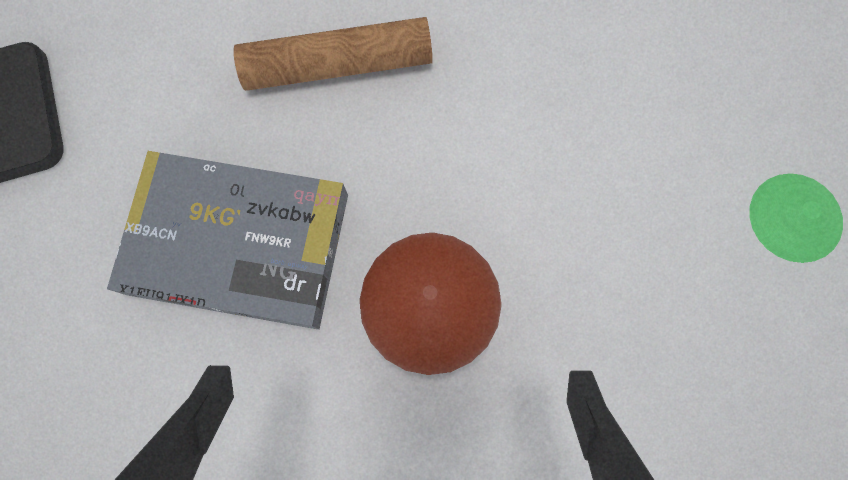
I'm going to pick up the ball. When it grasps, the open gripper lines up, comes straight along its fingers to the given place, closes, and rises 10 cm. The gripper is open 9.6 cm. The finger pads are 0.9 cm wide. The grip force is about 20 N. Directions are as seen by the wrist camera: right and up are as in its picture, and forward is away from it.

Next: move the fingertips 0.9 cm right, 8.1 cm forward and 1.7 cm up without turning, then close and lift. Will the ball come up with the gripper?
Yes.
